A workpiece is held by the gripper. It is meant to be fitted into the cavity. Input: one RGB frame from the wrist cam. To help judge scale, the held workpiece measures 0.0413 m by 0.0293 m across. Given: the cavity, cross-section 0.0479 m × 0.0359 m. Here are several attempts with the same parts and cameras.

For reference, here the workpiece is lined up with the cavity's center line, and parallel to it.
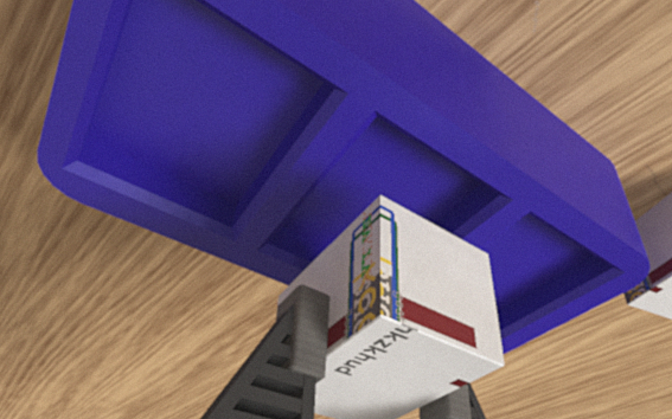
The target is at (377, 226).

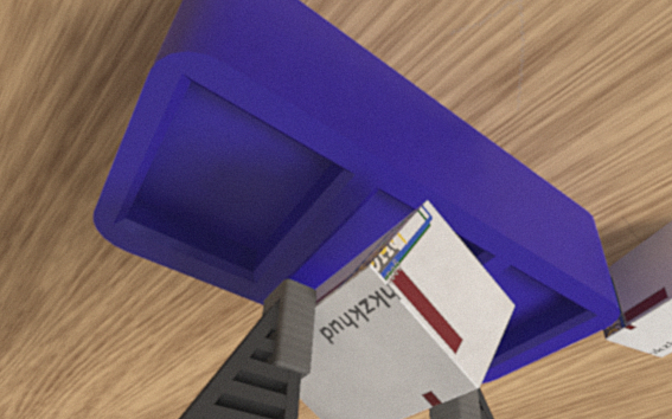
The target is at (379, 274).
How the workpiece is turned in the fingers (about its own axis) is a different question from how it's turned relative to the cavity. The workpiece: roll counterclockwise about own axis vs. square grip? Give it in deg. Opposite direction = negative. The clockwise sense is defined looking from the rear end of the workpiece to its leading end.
-3
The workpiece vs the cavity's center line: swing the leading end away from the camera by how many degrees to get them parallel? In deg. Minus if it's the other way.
-19
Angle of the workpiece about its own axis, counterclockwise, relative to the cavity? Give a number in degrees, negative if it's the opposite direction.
-3
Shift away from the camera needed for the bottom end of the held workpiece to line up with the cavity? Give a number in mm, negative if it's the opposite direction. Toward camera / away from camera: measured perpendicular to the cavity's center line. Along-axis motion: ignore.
17
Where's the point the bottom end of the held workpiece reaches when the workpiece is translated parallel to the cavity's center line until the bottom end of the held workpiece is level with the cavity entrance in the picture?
(406, 234)
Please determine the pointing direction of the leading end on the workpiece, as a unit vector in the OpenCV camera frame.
[0.42, -0.55, 0.72]

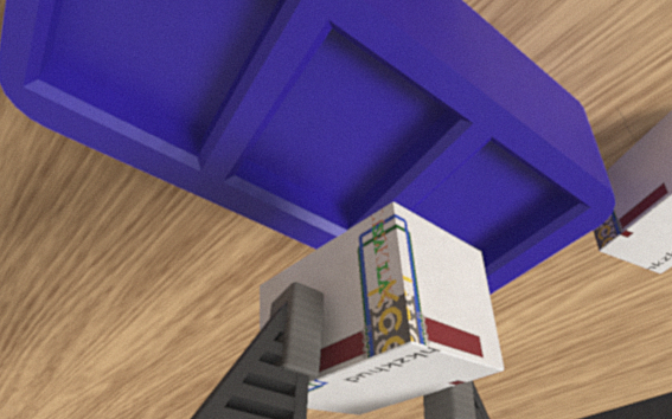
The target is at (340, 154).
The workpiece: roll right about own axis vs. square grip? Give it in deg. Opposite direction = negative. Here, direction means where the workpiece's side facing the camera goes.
10
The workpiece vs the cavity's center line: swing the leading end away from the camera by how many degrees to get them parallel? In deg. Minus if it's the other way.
10
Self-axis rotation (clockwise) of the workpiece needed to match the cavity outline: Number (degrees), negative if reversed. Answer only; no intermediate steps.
-10
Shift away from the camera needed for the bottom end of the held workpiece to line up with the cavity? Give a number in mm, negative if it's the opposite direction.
-6
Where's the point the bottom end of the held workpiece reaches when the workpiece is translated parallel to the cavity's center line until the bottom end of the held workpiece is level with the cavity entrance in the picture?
(369, 173)
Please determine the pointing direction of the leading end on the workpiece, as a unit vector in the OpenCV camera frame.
[-0.10, -0.92, 0.38]

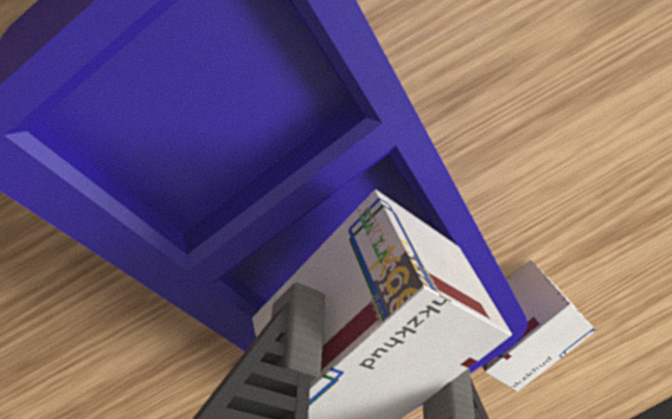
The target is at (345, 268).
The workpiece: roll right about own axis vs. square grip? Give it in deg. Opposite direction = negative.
9
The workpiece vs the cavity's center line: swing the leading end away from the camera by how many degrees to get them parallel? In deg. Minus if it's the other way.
3
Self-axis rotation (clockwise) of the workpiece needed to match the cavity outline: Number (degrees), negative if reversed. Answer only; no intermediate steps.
16
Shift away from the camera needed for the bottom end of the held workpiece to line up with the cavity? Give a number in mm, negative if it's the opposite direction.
3
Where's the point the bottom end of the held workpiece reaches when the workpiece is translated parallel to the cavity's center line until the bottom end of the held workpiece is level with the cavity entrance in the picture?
(345, 259)
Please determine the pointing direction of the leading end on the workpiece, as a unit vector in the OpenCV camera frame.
[-0.30, -0.73, 0.61]

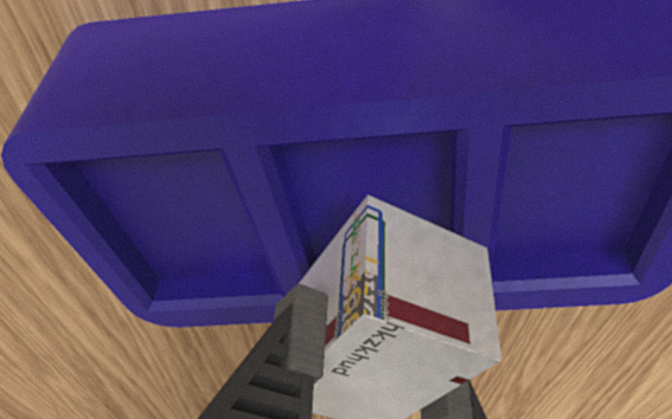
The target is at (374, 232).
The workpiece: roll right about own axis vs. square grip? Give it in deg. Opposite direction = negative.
-6
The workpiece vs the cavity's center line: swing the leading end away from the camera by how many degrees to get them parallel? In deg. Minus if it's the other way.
0
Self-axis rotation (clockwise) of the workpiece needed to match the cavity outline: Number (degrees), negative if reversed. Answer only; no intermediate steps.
-36
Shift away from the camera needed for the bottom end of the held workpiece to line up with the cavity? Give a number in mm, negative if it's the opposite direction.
-7
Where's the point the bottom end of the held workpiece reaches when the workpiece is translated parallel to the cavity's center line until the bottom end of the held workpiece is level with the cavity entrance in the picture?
(378, 254)
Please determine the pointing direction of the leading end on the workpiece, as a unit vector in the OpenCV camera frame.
[0.01, -0.84, 0.55]

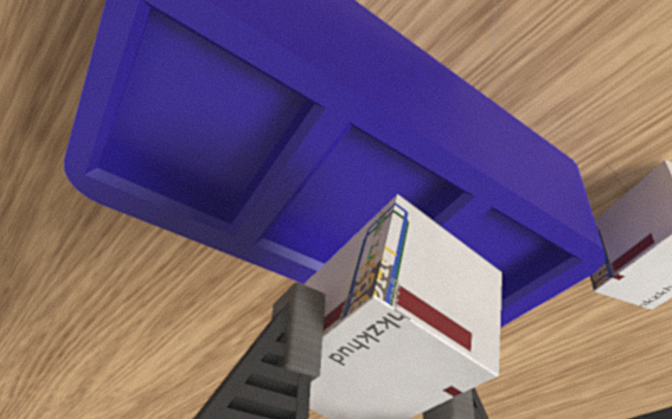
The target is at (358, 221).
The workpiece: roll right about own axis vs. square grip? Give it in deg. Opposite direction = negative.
0
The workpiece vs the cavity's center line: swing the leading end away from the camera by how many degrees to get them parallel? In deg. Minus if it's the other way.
-7
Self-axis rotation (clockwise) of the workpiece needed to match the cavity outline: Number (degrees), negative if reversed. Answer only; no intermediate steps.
-1
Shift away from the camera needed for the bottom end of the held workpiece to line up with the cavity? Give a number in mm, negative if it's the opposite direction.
10
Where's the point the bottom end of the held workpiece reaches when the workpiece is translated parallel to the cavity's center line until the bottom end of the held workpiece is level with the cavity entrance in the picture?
(389, 195)
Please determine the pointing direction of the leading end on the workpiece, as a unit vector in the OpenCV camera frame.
[0.17, -0.76, 0.63]

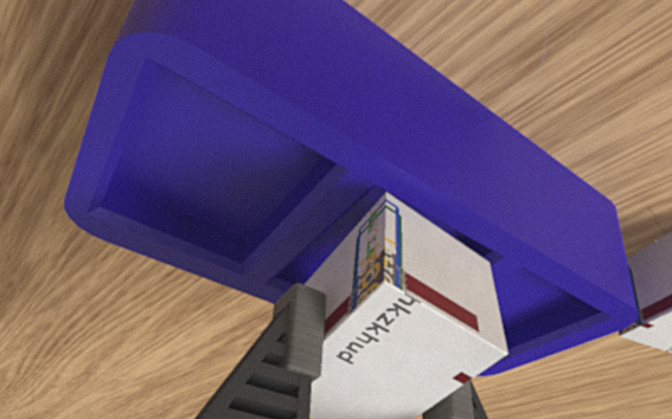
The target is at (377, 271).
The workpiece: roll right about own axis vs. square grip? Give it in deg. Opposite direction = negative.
1
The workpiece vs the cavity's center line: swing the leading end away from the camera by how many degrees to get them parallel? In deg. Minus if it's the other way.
-17
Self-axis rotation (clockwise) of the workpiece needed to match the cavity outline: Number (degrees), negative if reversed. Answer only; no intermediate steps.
0
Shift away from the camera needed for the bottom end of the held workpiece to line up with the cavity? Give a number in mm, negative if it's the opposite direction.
10
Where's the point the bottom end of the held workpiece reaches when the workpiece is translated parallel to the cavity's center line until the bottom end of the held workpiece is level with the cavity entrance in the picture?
(384, 249)
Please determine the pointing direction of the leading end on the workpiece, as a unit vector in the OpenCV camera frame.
[0.02, -0.71, 0.71]

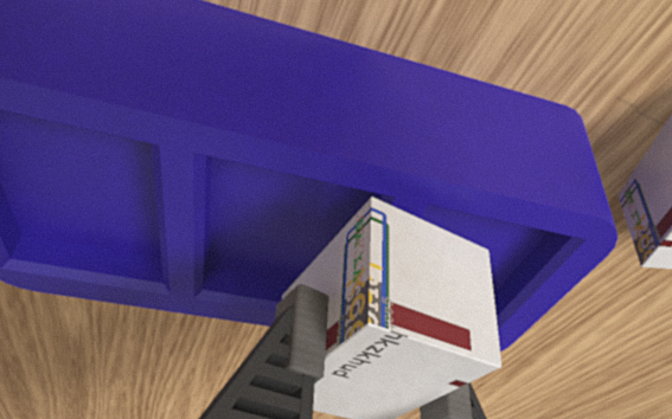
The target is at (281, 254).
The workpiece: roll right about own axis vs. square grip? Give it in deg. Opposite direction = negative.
-4
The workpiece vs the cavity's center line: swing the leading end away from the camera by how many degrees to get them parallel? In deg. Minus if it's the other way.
2
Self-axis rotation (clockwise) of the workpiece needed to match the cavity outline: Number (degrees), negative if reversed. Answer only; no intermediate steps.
-16
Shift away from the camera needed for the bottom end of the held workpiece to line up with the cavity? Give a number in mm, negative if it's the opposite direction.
4
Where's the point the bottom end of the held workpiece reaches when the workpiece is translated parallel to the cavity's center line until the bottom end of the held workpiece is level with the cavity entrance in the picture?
(378, 252)
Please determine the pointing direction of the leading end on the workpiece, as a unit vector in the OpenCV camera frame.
[0.01, -0.87, 0.50]
